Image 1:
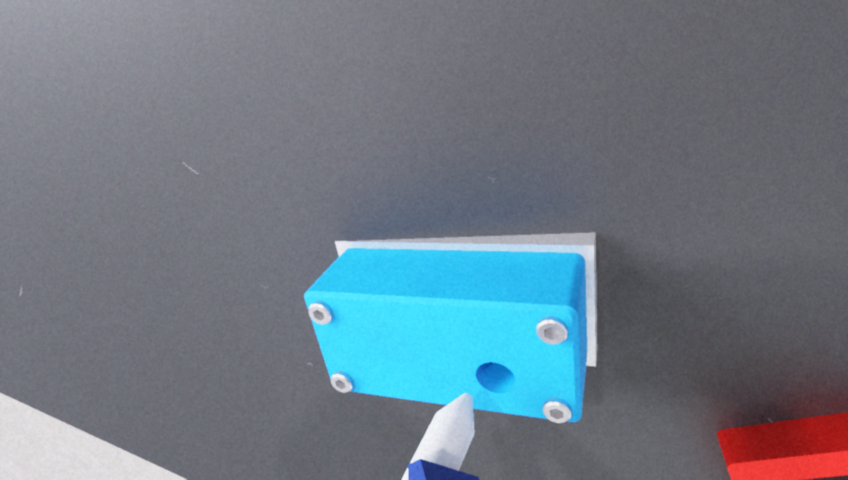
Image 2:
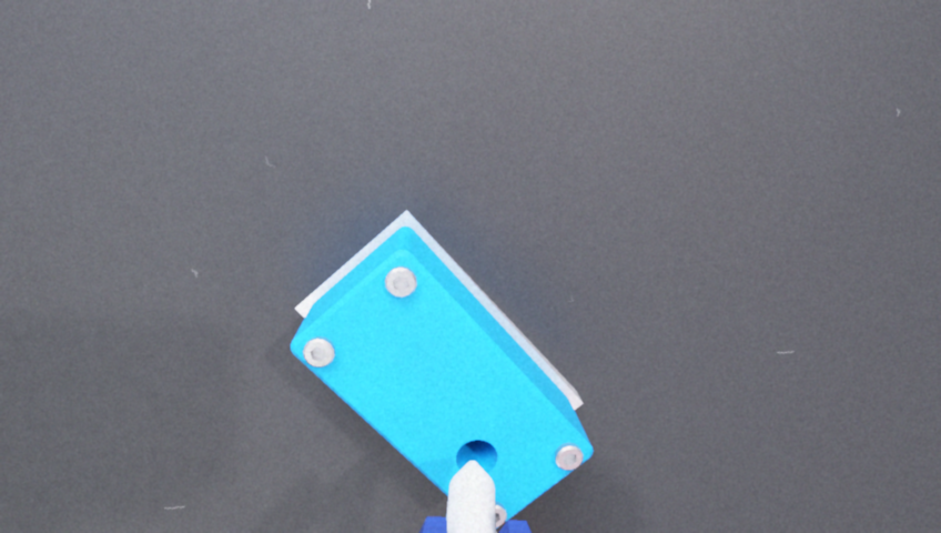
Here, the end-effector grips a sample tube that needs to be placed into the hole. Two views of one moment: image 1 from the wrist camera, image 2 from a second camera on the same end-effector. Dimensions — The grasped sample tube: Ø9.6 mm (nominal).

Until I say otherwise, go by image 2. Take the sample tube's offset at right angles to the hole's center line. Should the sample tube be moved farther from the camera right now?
Yes

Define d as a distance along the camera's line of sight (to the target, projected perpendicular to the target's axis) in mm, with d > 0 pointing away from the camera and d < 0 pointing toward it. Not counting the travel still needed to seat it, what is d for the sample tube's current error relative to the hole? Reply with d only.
-4.8

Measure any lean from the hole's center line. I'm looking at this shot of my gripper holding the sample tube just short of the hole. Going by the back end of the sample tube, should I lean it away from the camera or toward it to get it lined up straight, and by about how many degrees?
Away from the camera, 4°

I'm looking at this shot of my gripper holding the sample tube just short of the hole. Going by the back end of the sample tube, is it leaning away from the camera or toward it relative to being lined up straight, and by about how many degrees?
Toward the camera, 4°

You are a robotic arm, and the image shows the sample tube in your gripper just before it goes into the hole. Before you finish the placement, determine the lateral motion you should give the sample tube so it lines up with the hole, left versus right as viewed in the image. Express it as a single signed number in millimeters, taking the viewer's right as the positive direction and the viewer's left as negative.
+1.2 mm

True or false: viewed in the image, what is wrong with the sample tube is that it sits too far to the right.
False
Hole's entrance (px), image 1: (495, 378)
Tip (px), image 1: (467, 396)
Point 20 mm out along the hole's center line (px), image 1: (475, 441)
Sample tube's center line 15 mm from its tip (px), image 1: (443, 448)
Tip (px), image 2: (472, 465)
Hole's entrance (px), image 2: (476, 458)
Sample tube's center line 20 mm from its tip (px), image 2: (470, 526)
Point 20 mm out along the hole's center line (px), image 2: (485, 516)
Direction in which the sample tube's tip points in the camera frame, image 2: [0.02, -0.24, 0.97]
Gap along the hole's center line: 8.9 mm
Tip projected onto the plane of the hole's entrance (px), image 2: (469, 442)
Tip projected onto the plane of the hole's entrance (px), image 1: (476, 371)
